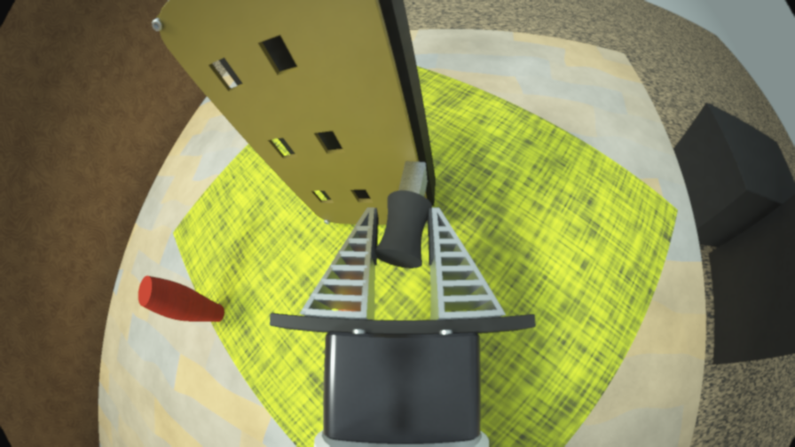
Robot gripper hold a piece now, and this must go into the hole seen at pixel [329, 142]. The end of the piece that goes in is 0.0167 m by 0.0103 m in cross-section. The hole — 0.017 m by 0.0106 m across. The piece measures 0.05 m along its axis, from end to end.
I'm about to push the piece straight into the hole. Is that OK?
Not yet. Swing the piece's tail end 5° right and 2° towards the camera, pivoting on its tip. Turn it 3° counterclockwise, as seen from its tail end. Shift the piece 0.0470 m left and 0.0091 m towards the camera. Then slide it straight in.
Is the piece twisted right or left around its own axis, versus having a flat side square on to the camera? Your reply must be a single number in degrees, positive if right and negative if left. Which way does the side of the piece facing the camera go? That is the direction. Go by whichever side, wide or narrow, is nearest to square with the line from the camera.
-12
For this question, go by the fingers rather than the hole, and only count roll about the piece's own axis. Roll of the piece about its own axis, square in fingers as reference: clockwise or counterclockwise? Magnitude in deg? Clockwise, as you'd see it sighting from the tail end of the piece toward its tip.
Counterclockwise, 8°
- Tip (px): [416, 170]
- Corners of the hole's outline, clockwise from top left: [313, 133], [332, 130], [345, 152], [326, 154]
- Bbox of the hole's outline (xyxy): [313, 130, 345, 154]
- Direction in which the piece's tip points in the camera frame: [0.20, -0.91, 0.37]
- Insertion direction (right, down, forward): [0.10, -0.91, 0.39]
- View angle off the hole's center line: 53°
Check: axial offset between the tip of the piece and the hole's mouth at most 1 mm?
Yes
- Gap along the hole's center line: 0.0007 m
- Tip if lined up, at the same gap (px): [329, 143]
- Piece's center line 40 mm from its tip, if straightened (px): [410, 241]
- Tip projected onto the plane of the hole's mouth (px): [417, 169]
